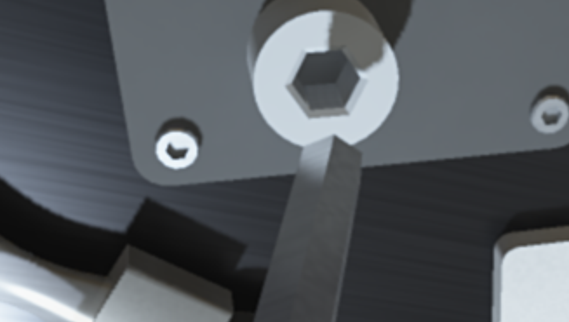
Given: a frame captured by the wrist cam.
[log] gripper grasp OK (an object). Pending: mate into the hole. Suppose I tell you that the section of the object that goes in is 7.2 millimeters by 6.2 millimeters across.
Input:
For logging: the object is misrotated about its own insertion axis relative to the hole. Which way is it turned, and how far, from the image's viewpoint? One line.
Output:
counterclockwise 23 degrees

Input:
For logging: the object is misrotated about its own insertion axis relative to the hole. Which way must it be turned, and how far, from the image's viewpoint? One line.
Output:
clockwise 23 degrees

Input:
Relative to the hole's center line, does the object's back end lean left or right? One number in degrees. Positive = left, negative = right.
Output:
14

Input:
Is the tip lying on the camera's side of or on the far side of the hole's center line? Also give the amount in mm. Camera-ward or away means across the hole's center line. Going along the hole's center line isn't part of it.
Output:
4 mm to the far side
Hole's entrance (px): (327, 82)
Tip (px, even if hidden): (332, 162)
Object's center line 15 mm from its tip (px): (316, 233)
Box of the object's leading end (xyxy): [307, 137, 358, 186]

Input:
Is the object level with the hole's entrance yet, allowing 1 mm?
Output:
No
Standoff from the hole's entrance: 12 mm
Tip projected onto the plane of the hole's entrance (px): (318, 120)
